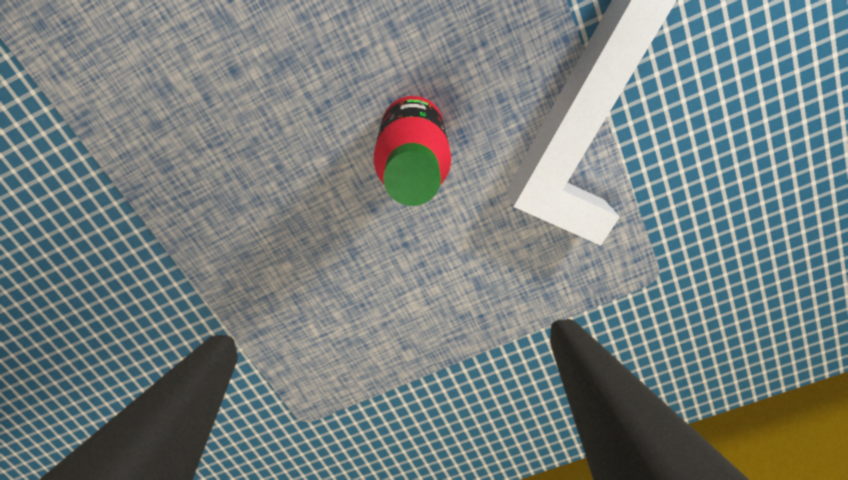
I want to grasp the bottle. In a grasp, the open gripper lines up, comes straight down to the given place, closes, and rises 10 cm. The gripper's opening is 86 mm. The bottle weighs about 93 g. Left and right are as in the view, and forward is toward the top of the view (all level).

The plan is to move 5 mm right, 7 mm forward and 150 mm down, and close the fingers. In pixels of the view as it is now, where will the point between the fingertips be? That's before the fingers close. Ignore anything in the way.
(411, 159)

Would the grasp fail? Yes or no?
No
